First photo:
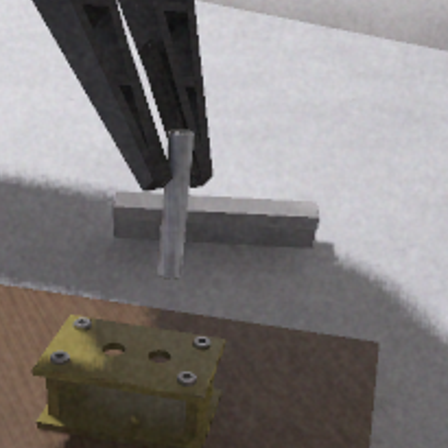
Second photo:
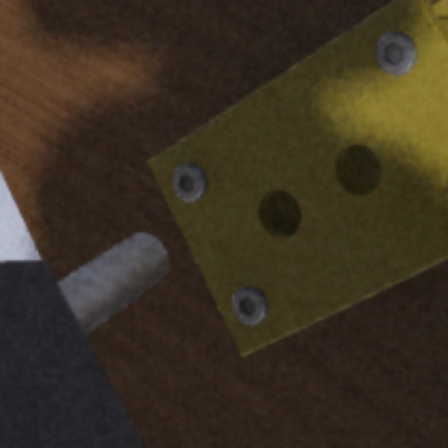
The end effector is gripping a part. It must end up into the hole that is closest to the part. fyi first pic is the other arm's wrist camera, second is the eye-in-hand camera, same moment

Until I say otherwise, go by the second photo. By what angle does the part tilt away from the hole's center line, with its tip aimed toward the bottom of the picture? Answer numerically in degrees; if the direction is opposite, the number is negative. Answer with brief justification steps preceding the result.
Tip at x=147, y=256
10 mm back along its center line: x=94, y=293
If it were straight, that would be at x=88, y=278
The difference has a component of 16.3 px toward the bottom of the picture
At about 10.07 px/mm, that's 16.3 / 10.07 = 1.6 mm
Its back end leans asin(1.6 / 10) = 9° that way, so its tip points toward the top of the picture
Answer: -9

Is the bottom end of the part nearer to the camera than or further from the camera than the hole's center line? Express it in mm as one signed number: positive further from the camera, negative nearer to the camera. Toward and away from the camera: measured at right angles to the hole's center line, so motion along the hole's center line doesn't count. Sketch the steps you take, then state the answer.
The second photo: tip at x=147, y=256, hole at x=279, y=214
The first photo: tip at x=169, y=275, hole at x=159, y=356
Let g be the gap along the axis, d the offset away from the second photo's camera, and s the offset downward in the second photo
s ≈ -0.6 mm
In the second photo it looks 14.6 mm out along the axis: 0.53 g + 0.85 d = 14.6
In the first photo it looks 19.5 mm out along the axis: 0.84 g - 0.2 d + 0.5 s = 19.5
Solving: g = 24.1 mm, d = 2.2 mm
Answer: 2.2

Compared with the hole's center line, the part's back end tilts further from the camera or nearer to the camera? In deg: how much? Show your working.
Tip at x=147, y=256
10 mm back along its center line: x=94, y=293
If it were straight, that would be at x=88, y=278
The difference has a component of 0.1 px nearer to the camera
At about 7.49 px/mm, that's 0.1 / 7.49 = 0.0 mm
Its back end leans asin(0.0 / 10) = 0° that way
Answer: 0°

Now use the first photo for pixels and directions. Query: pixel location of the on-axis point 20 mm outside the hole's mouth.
x=160, y=287

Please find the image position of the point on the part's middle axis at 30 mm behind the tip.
x=180, y=147

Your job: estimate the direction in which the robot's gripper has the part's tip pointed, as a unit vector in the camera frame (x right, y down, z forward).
[-0.10, 0.88, 0.46]

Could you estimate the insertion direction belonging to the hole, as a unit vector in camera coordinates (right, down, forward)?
[-0.05, 0.80, 0.60]

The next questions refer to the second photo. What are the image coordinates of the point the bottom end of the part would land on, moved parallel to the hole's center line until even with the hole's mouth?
x=263, y=214

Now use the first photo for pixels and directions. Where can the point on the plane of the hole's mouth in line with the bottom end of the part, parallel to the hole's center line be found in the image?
x=166, y=359

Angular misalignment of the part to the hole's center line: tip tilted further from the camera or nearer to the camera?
Nearer
